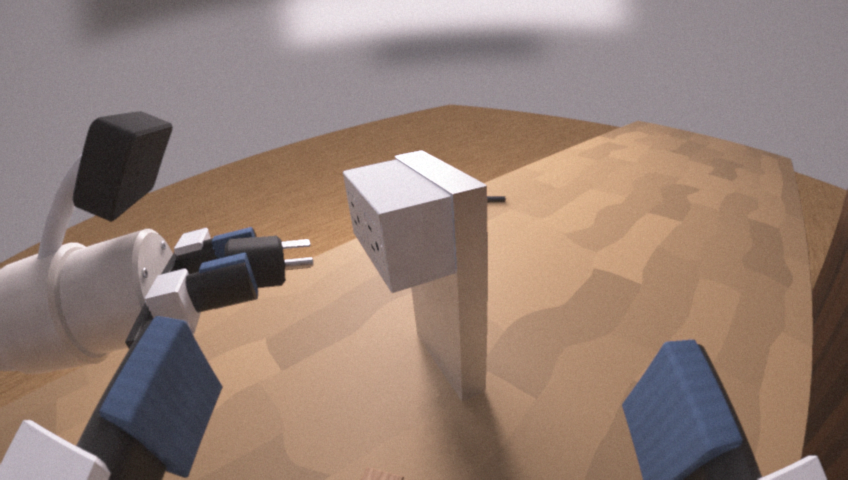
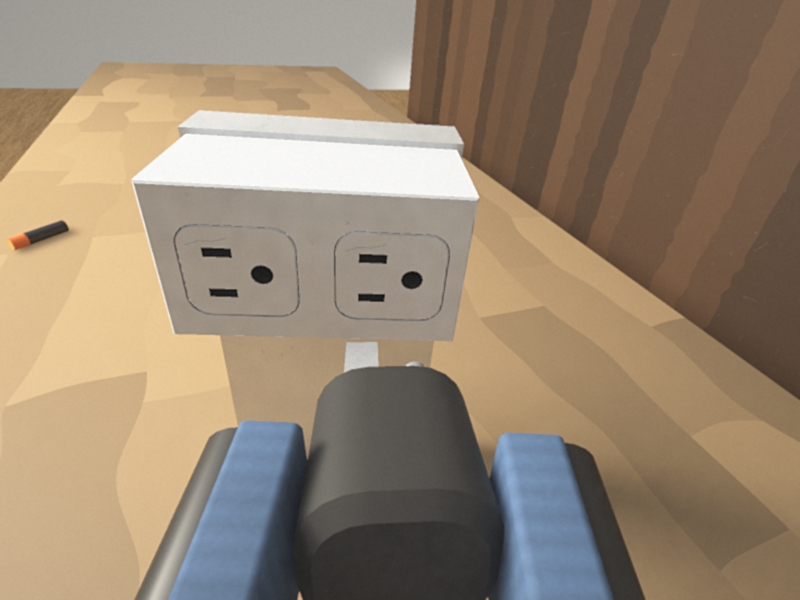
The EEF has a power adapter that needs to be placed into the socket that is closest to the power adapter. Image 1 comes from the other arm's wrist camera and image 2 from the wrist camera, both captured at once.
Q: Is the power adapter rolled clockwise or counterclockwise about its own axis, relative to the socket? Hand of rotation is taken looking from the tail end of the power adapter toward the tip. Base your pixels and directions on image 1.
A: counterclockwise

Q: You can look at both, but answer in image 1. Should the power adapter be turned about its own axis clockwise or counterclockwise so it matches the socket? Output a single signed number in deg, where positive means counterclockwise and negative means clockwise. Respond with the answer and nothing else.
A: -3

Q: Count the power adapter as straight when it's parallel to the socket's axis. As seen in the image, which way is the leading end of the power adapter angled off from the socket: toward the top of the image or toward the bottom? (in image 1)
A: bottom

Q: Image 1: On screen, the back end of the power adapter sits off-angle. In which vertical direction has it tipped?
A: Up

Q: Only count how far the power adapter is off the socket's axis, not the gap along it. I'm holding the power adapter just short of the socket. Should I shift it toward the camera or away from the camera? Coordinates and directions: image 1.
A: I should shift it toward the camera.

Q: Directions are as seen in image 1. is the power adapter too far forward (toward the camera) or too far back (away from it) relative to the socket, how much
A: too far back, 1.7 mm

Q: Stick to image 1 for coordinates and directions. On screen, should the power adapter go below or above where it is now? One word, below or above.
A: below

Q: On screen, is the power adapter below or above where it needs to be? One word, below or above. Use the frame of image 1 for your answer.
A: above

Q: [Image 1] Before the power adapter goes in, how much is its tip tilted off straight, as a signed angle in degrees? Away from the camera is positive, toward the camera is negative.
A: +6°

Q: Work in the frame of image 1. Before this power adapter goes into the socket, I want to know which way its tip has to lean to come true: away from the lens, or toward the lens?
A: Toward the lens
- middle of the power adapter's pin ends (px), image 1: (311, 257)
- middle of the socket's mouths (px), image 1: (374, 241)
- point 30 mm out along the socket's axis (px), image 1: (321, 256)
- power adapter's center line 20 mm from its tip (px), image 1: (275, 260)
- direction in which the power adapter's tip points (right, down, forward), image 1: [0.91, -0.08, 0.41]
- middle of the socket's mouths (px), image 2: (390, 279)
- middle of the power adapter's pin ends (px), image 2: (386, 370)
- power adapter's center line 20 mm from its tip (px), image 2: (391, 433)
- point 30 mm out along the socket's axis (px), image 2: (394, 352)
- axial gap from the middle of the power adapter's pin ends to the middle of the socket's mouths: 35.6 mm
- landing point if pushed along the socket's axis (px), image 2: (384, 279)
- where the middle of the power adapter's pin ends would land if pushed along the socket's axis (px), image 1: (373, 240)
